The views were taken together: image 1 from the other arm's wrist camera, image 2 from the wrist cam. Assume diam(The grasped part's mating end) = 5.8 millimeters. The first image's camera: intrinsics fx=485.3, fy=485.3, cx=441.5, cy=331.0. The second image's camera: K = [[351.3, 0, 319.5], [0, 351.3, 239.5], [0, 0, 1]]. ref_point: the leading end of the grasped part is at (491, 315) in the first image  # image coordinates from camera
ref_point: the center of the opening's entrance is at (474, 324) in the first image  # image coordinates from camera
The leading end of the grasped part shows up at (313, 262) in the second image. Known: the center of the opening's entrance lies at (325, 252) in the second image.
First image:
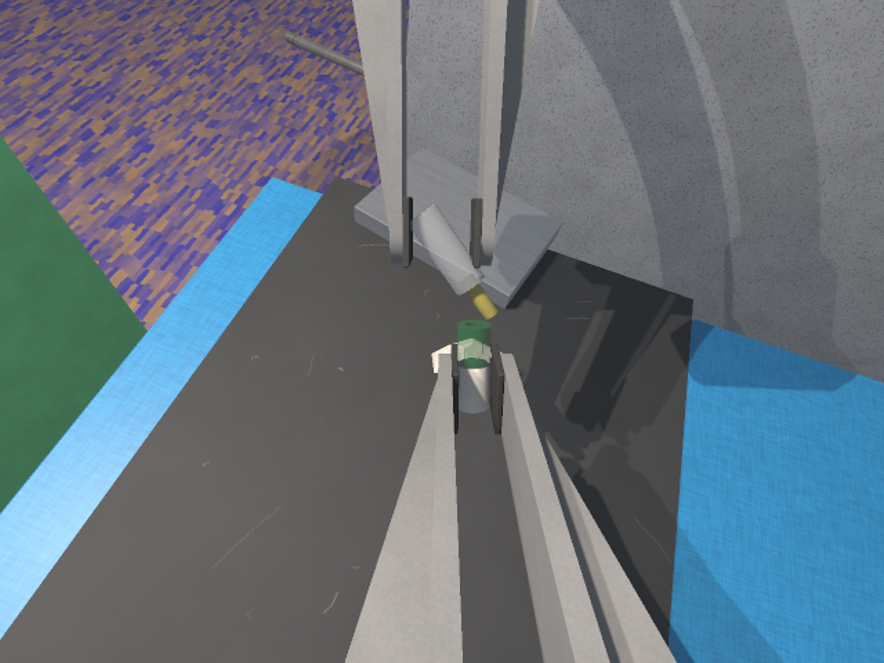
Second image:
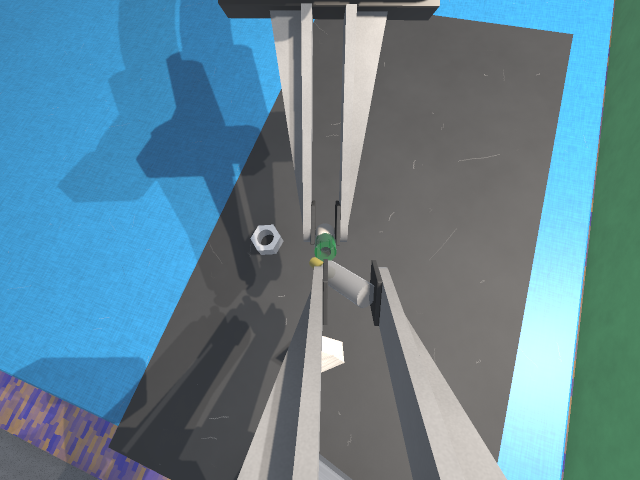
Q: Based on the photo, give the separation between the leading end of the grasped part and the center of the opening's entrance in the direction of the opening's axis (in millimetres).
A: 2.0 mm

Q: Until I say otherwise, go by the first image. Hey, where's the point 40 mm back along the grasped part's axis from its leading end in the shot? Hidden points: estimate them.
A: (427, 223)

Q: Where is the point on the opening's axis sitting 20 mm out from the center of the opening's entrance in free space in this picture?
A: (475, 268)

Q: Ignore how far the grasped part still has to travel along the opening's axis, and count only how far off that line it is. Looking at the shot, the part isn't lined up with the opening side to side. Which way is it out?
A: Right

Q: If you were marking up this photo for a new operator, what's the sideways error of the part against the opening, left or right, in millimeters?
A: Right, 6.1 mm

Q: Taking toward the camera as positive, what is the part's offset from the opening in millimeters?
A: -5.7 mm

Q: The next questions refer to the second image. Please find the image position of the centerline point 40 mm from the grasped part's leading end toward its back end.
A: (361, 292)

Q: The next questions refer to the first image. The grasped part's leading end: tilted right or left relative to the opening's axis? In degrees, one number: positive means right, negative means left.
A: 35

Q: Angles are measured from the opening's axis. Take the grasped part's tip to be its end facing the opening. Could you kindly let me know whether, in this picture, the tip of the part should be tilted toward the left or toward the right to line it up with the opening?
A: The tip should be tilted toward the left.

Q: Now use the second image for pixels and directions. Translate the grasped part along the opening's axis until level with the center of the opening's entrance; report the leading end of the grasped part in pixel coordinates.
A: (313, 260)

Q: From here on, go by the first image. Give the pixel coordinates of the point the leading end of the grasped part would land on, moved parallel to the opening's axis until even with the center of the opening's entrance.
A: (491, 320)

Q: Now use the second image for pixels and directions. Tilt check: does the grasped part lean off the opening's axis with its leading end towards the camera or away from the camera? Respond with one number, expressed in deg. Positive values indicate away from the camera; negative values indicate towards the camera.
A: 0
